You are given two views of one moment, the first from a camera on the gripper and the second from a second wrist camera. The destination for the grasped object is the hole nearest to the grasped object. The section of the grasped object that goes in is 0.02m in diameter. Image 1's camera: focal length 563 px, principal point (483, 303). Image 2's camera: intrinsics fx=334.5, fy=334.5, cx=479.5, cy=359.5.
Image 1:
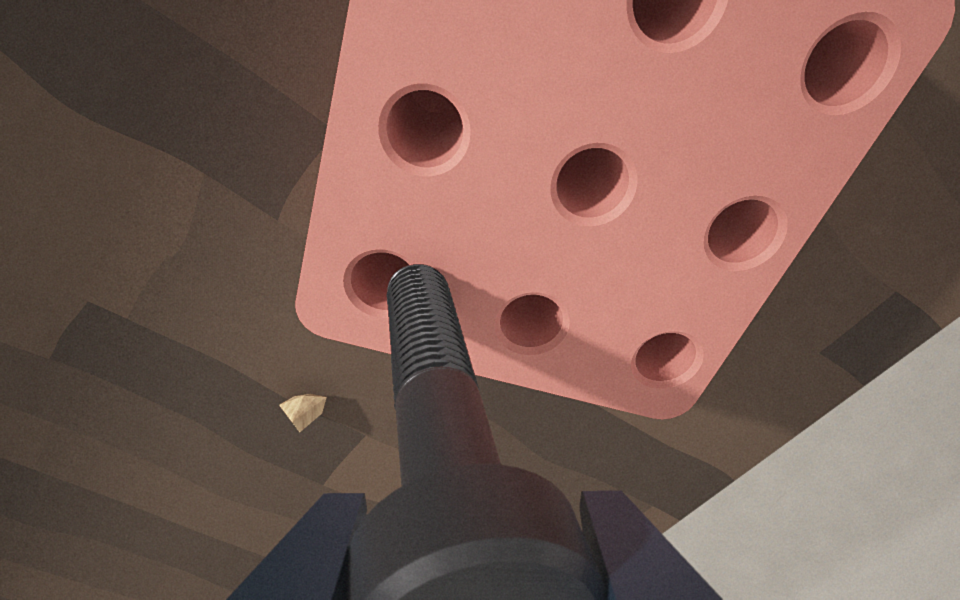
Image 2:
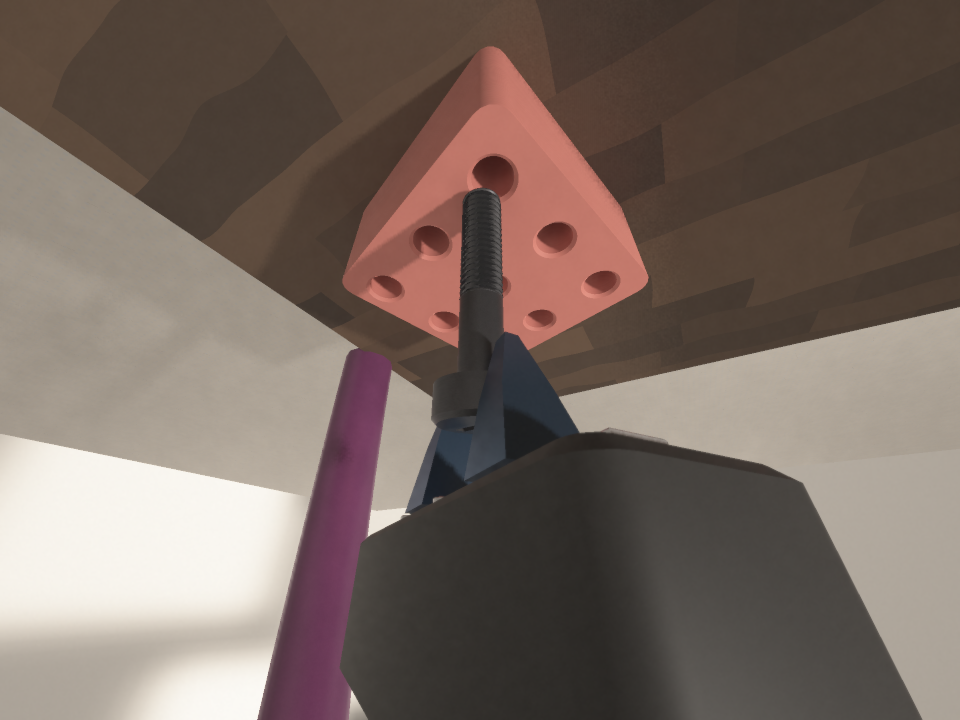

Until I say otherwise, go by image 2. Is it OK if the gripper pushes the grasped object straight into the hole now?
Not yet. Tilt the grasped object's rear end 10° toward the viewer, pivoting on its tip. Move the grasped object 6 mm to the right and 10 mm toward the viewer. Then push it straight in.
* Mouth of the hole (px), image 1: (383, 285)
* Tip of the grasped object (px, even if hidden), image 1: (417, 290)
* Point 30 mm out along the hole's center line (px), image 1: (368, 338)
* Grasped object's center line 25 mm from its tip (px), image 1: (424, 329)
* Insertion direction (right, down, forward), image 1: [-0.02, -0.52, 0.85]
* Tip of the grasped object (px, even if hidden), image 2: (481, 202)
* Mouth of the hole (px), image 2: (492, 180)
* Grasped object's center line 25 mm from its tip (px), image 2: (481, 241)
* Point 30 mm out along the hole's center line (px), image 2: (494, 217)
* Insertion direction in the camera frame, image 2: [0.00, -0.84, 0.54]
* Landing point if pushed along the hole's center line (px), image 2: (481, 199)
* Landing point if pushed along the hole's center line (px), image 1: (418, 286)
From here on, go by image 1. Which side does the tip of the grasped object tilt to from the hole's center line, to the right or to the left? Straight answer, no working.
Left
